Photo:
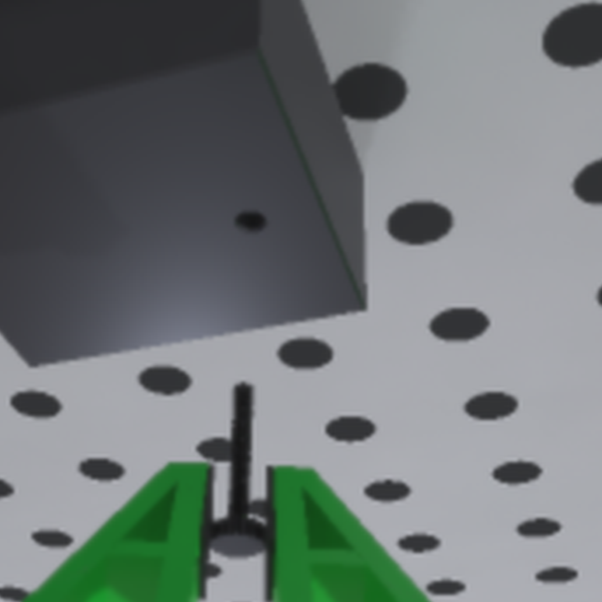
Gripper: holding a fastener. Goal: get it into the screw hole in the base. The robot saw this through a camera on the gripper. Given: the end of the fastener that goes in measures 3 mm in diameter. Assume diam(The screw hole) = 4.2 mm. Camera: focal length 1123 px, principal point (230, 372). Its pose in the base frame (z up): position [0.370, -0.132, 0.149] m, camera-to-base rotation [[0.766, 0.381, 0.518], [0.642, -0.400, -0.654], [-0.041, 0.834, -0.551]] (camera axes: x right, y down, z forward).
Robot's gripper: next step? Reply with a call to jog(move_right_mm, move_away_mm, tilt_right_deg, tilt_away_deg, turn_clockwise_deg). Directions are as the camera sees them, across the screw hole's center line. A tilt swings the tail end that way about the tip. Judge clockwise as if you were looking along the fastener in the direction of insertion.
jog(0.0, 0.2, 0, 1, 0)

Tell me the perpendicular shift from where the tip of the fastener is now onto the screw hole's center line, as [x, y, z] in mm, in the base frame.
[0.1, -0.1, 0.0]

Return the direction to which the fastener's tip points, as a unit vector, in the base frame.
[0.01, -0.01, -1.00]

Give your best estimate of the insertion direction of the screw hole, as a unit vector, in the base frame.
[0.00, 0.00, -1.00]

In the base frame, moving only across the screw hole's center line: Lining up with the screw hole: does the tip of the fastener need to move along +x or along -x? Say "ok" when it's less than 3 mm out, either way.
ok

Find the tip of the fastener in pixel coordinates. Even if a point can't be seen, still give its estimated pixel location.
(243, 387)

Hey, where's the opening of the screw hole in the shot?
(250, 222)

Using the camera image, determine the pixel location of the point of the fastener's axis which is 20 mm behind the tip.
(238, 515)

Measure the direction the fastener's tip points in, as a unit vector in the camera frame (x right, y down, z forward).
[0.04, -0.83, 0.56]

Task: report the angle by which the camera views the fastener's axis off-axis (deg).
56.8°

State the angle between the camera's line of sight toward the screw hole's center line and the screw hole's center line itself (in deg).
48.9°

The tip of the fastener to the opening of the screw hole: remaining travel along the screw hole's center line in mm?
30.7 mm

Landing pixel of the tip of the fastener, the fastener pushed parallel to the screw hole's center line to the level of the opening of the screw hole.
(250, 221)

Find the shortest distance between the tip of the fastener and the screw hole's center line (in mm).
0.2 mm
